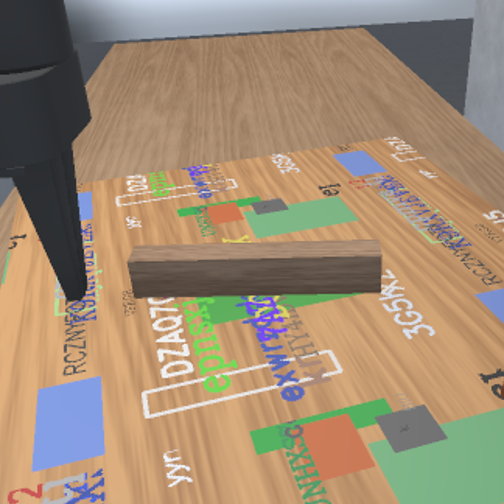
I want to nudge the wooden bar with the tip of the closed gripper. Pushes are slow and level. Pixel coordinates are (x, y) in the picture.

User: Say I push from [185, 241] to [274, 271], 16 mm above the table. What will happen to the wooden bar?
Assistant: It slides along with almost no turn.
